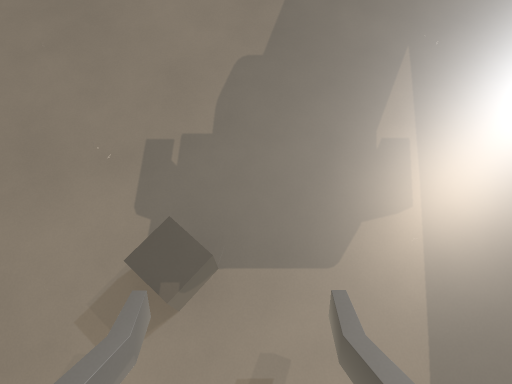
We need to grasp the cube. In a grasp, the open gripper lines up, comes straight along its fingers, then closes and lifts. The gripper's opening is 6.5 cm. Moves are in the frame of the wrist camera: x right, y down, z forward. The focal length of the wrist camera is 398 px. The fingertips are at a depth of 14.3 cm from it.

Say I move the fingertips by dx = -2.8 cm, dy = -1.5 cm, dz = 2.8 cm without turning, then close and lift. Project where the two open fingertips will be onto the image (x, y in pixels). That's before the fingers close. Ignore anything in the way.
(100, 251) and (252, 250)

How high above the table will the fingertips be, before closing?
1.0 cm

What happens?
It's held firmly, and lifts cleanly.

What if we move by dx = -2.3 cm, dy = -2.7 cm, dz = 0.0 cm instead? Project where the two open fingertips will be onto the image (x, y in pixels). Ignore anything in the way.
(85, 228) and (266, 227)
